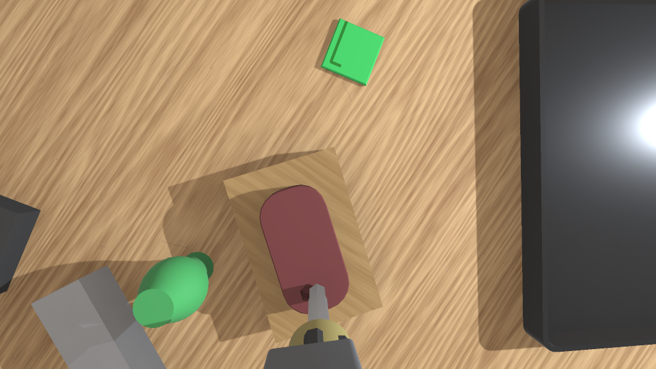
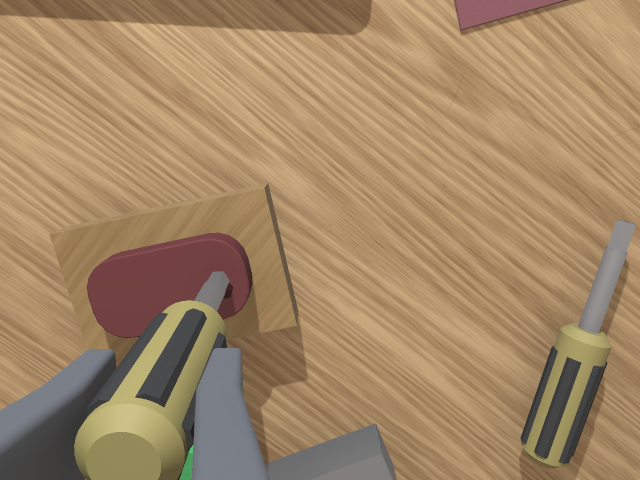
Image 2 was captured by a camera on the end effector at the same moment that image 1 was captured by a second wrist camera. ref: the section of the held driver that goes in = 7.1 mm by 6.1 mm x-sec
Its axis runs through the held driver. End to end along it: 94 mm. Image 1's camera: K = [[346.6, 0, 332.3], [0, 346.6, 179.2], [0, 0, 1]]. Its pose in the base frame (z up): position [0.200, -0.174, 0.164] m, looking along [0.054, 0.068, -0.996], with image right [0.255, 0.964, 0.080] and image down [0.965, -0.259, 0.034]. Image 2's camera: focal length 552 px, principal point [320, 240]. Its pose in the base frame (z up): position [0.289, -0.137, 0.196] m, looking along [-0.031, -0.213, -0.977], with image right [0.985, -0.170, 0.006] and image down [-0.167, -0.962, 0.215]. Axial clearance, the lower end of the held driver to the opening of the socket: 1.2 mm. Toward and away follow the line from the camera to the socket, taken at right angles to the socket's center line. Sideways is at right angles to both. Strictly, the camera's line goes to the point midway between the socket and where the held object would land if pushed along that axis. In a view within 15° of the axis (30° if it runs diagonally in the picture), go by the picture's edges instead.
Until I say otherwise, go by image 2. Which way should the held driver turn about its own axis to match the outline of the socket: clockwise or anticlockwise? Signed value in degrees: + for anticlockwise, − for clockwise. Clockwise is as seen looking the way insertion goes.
12
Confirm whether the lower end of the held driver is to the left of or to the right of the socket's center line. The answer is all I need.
left
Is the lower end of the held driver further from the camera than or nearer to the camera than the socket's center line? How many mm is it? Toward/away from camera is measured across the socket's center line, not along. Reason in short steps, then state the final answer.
Image 2: leading end at [218, 280], socket at [221, 289]
Image 1: leading end at [317, 291], socket at [309, 293]
Let g be the gap along the axis, d the offset away from image 2's camera, and s the offset to the right in image 2
s ≈ -2.2 mm
In image 2 it looks -2.0 mm out along the axis: 0.34 g + 0.94 d + 0.02 s = -2.0
In image 1 it looks -0.4 mm out along the axis: 0.34 g - 0.43 d + 0.83 s = -0.4
Solving: g = 1.1 mm, d = -2.5 mm
Final answer: nearer, 2.5 mm
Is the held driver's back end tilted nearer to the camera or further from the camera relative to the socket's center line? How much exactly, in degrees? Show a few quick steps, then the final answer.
Leading end at [218, 280]
50 mm back along its center line: [185, 345]
If it were straight, that would be at [181, 342]
The difference has a component of 1.8 px further from the camera
At about 4.0 px/mm, that's 1.8 / 4.0 = 0.4 mm
Its back end leans asin(0.4 / 50) = 0° that way
Final answer: 0°
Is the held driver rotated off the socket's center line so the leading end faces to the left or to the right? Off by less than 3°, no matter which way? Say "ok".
ok
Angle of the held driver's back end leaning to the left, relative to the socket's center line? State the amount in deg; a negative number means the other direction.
-1
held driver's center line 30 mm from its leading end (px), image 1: [319, 327]
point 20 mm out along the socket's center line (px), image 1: [309, 313]
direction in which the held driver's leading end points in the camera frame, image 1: [-0.06, -0.05, 1.00]
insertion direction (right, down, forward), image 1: [-0.08, -0.03, 1.00]
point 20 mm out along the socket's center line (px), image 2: [210, 310]
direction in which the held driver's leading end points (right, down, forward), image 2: [-0.02, -0.23, 0.97]
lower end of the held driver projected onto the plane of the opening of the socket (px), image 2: [219, 279]
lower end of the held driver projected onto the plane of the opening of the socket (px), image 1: [317, 290]
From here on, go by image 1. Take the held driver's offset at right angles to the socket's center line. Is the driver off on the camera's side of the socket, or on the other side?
the camera's side
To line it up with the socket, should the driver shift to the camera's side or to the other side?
the other side
